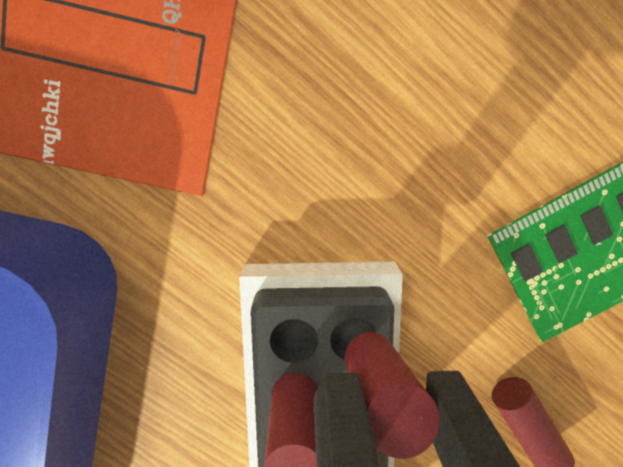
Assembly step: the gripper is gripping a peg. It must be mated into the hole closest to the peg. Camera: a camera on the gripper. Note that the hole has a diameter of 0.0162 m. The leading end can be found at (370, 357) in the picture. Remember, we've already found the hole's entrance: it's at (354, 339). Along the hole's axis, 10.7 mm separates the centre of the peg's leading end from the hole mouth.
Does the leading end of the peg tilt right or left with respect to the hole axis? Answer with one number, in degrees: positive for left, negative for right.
4
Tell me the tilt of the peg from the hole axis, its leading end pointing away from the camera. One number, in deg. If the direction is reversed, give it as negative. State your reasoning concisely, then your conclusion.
Leading end at (370, 357)
30 mm back along its center line: (393, 402)
If it were straight, that would be at (391, 433)
The difference has a component of 26.0 px closer to the camera
At about 3.66 px/mm, that's 26.0 / 3.66 = 7.1 mm
Its rear end leans asin(7.1 / 30) = 14° that way, so its leading end points farther from the camera
Final answer: 14
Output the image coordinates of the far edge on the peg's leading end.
(377, 382)
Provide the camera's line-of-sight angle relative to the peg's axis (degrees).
21°
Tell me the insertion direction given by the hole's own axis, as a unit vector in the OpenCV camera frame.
[-0.02, -0.22, 0.97]
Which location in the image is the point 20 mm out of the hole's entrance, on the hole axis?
(363, 378)
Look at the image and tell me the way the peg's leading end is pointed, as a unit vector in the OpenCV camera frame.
[-0.03, 0.02, 1.00]
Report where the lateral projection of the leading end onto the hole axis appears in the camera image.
(358, 358)
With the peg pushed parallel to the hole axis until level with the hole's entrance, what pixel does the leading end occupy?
(364, 339)
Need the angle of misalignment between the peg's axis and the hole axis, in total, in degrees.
14°
